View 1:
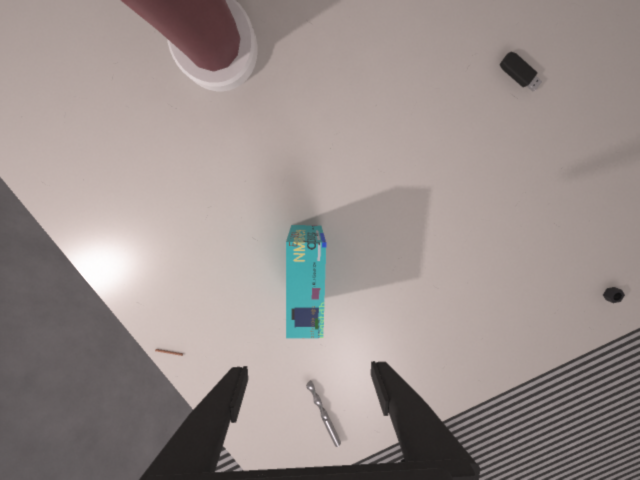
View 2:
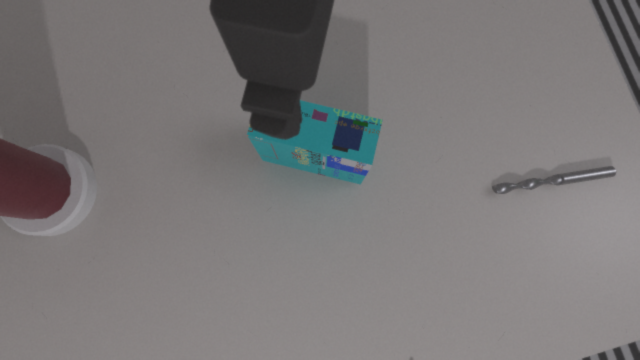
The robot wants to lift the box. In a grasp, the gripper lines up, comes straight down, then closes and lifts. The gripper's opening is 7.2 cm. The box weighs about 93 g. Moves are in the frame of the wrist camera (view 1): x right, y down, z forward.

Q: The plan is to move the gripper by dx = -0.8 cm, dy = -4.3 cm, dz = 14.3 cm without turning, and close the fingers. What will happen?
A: It's held firmly, and lifts cleanly.

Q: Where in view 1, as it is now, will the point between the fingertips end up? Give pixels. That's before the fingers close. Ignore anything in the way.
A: [307, 269]

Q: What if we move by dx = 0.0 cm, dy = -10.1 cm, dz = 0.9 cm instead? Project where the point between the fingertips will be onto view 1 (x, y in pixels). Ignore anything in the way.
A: [310, 200]

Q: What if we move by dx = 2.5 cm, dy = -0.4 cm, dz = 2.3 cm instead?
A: [348, 347]
